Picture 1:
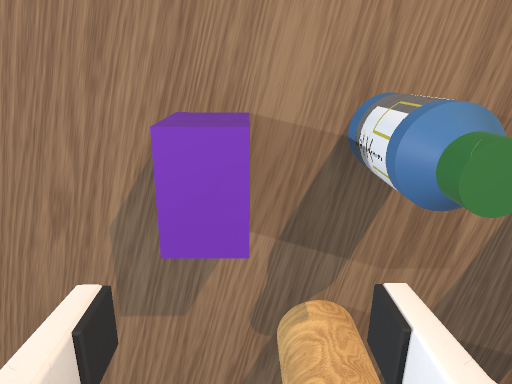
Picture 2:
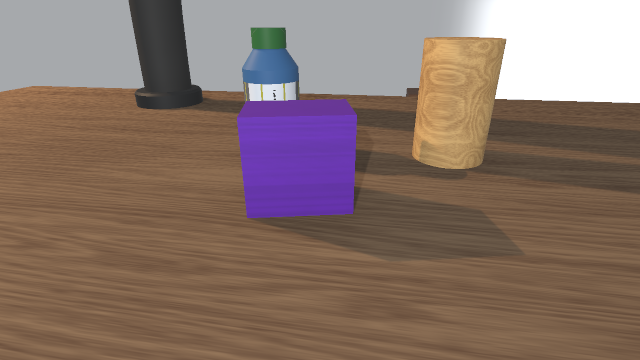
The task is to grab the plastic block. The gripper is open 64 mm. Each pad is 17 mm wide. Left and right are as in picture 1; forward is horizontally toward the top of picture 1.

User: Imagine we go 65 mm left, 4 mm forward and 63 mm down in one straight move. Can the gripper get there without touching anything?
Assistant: Yes
